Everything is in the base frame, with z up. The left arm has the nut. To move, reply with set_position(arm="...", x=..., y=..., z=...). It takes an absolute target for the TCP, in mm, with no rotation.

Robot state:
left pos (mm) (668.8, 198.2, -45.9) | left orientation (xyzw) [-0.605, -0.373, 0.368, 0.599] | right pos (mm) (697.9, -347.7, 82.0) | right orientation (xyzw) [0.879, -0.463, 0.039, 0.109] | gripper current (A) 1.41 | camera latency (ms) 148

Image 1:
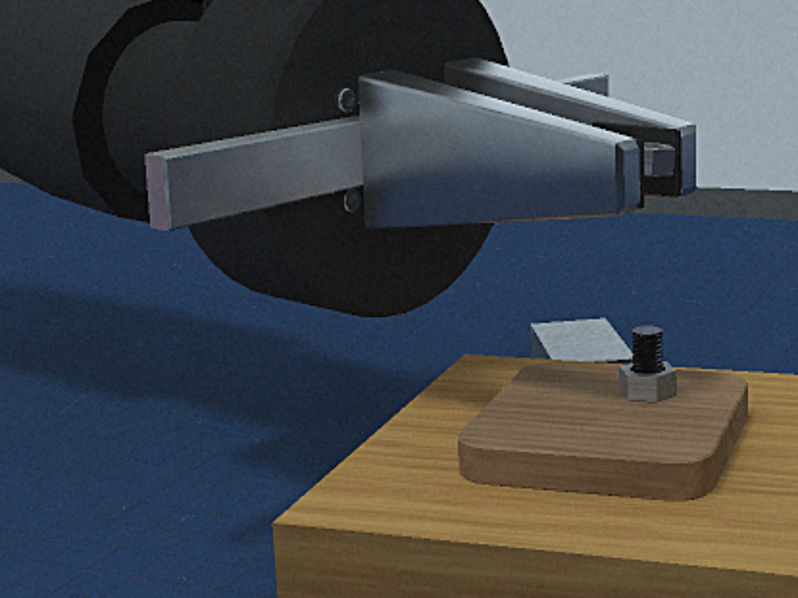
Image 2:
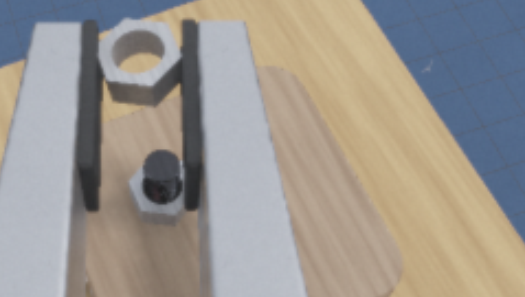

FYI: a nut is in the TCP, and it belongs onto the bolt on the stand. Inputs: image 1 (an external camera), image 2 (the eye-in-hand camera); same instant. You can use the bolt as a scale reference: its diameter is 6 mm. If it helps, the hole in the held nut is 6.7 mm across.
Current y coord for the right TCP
-347.7 mm

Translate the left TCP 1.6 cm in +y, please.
set_position(arm="left", x=668.8, y=214.2, z=-45.9)
